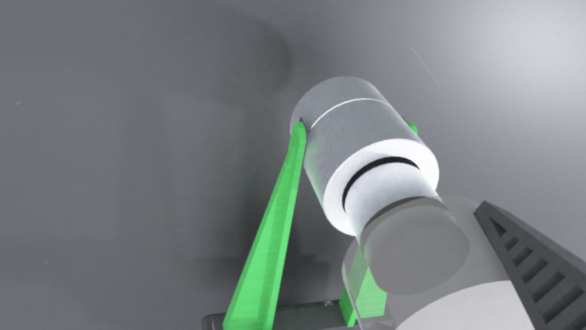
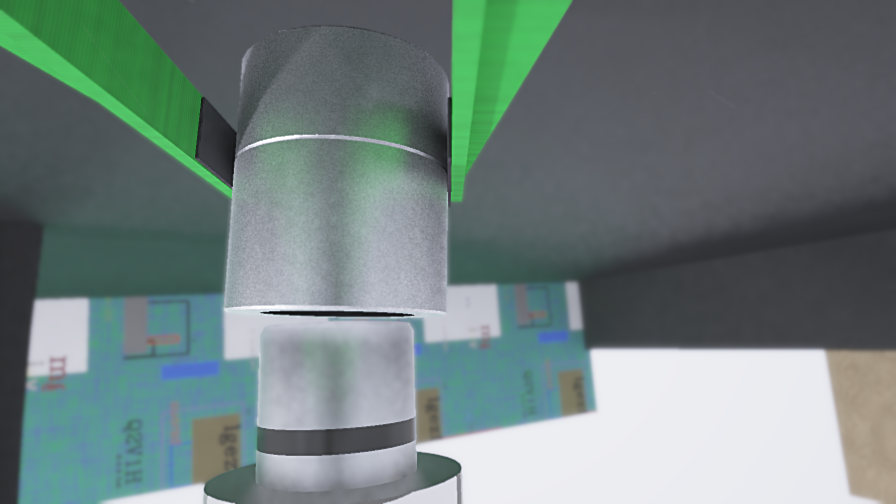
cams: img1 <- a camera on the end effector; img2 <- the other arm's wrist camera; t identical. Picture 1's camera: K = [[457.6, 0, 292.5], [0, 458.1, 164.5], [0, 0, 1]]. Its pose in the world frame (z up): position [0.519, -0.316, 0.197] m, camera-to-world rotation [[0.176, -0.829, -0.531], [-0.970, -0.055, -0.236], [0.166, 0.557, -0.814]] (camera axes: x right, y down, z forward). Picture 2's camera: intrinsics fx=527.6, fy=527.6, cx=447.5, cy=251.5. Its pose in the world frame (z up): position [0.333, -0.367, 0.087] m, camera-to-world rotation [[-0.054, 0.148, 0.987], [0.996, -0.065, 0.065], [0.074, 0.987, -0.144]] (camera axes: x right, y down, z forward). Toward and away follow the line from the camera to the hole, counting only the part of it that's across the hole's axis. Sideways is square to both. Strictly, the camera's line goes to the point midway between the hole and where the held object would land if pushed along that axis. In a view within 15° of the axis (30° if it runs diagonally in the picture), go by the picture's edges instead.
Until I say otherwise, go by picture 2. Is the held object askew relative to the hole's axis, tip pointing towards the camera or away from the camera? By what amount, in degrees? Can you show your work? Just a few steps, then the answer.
If it were straight, the held object would be seen about 89° from end-on
It's seen about 87° from end-on
Its tail end leans 89 - 87 = 2° towards the camera, so its tip points away from the camera
Answer: away, 2°
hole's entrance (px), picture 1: (382, 191)
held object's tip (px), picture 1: (385, 195)
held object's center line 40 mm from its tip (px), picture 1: (438, 294)
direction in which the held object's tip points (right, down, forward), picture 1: [-0.20, -0.59, 0.78]
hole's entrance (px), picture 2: (339, 314)
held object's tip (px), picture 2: (339, 325)
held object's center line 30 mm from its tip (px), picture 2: (338, 493)
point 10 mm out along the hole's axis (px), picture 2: (337, 367)
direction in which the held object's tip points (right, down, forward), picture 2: [-0.04, -0.98, 0.19]
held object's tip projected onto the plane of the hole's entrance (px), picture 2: (339, 314)
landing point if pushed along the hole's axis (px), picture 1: (382, 191)
